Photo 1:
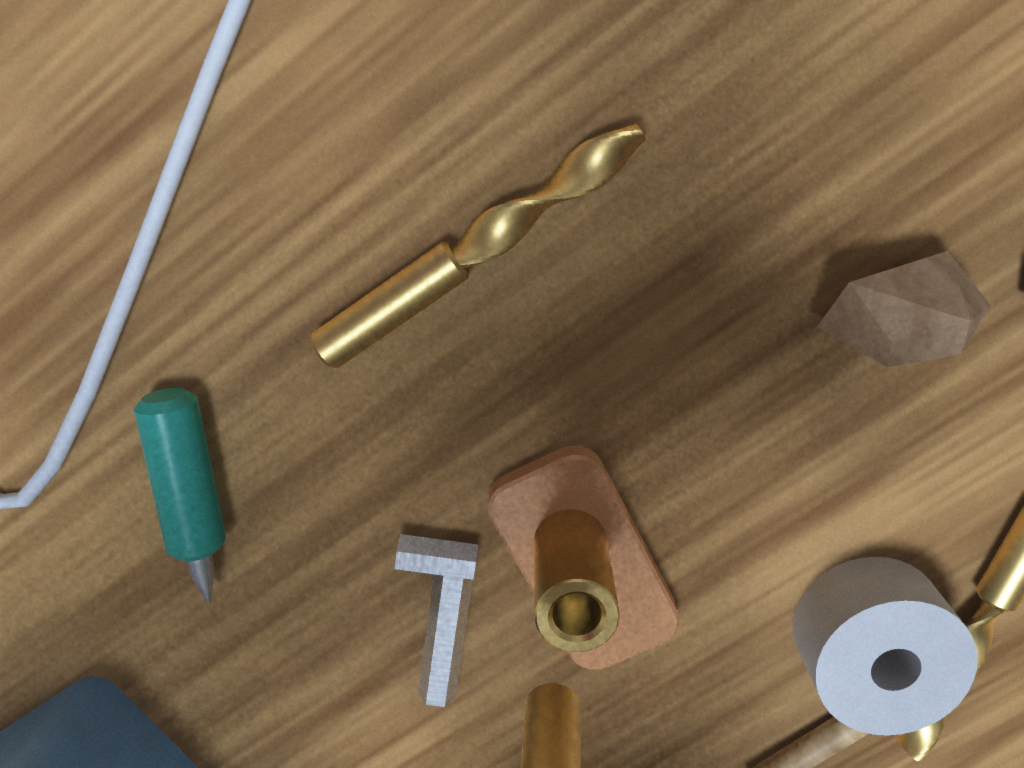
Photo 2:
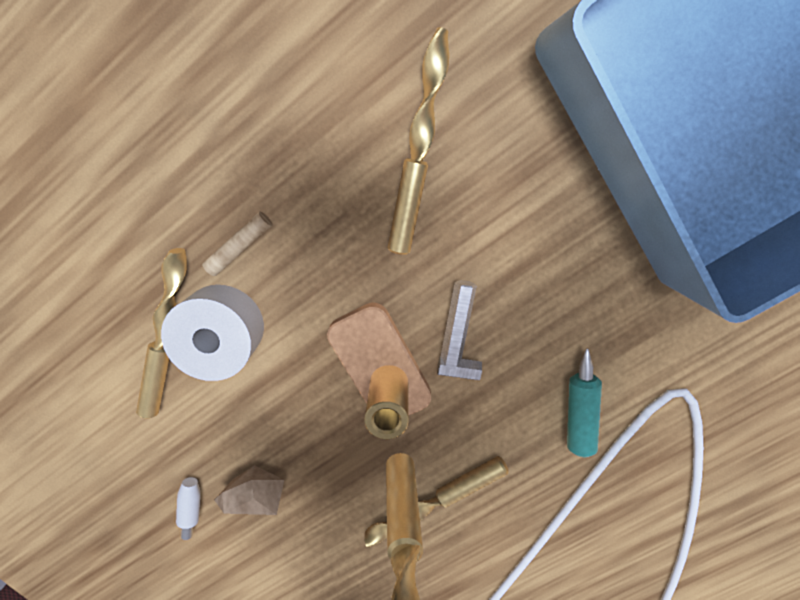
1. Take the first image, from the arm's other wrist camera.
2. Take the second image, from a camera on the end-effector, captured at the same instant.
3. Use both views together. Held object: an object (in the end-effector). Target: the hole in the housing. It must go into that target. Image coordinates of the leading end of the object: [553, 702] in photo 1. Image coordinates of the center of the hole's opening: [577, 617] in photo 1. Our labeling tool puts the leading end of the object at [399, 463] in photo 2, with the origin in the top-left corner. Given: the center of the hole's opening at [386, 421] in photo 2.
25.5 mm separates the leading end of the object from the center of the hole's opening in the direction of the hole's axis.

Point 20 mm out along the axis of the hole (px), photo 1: [583, 680]
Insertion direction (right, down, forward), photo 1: [0.01, -0.33, 0.94]
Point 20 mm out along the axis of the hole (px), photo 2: [384, 453]
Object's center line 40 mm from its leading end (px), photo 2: [406, 565]
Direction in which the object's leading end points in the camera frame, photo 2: [-0.04, -0.33, 0.94]
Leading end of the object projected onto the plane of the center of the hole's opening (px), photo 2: [400, 420]
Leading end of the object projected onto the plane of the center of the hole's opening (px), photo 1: [549, 619]
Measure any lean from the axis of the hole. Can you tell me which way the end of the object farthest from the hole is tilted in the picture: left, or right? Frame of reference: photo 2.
Right
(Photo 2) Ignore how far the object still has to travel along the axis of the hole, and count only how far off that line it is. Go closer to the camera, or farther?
Farther.
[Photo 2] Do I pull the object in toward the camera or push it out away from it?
Push it out away from the camera, 0.7 mm.
